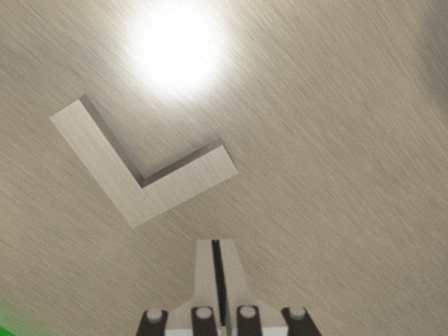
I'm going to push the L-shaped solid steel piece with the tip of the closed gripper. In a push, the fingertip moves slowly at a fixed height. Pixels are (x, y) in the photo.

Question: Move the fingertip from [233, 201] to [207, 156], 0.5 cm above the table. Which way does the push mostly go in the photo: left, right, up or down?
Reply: up

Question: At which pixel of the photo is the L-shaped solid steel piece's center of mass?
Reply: [142, 169]

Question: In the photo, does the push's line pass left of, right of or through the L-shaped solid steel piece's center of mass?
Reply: Right of it

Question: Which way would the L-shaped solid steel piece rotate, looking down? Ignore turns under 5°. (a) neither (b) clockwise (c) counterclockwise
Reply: c
